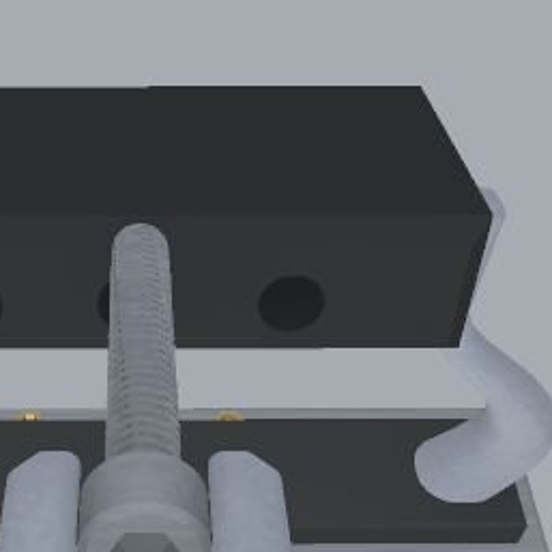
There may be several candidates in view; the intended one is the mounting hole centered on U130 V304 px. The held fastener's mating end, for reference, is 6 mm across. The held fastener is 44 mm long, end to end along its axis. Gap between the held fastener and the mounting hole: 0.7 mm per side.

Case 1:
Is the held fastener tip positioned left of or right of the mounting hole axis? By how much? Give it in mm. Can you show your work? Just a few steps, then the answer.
Tip at (140, 247), mounting hole at (130, 304)
Gap along the axis ≈ 0.3 mm
Pushed straight in, it lands at (140, 246)
Its miss has a component of 9.5 px right
Scale that way ≈ 9.36 px/mm
Offset = 9.5 / 9.36 = 1.0 mm
Answer: Right, 1.0 mm
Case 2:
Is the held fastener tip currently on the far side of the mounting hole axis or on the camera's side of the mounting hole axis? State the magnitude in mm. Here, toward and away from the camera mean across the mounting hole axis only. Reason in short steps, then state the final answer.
Tip at (140, 247), mounting hole at (130, 304)
Gap along the axis ≈ 0.3 mm
Pushed straight in, it lands at (140, 246)
Its miss has a component of 58.1 px towards the camera
Scale that way ≈ 8.07 px/mm
Offset = 58.1 / 8.07 = 7.2 mm
Answer: Camera's side, 7.2 mm
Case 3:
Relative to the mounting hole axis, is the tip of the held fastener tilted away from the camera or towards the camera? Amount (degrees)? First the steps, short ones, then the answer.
Tip at (140, 247)
30 mm back along its center line: (142, 426)
If it were straight, that would be at (140, 437)
The difference has a component of 10.9 px towards the camera
At about 9.38 px/mm, that's 10.9 / 9.38 = 1.2 mm
Its tail end leans asin(1.2 / 30) = 2° that way, so its tip points away from the camera
Answer: Away, 2°
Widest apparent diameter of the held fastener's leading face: 55 px
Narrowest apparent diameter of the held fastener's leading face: 49 px
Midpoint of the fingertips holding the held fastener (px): (144, 465)
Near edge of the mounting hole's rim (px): (130, 275)
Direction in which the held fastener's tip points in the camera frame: [-0.01, -0.63, 0.78]
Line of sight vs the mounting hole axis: 33°
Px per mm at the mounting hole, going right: 9.2
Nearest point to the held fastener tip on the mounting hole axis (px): (130, 306)
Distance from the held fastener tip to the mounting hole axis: 7.3 mm
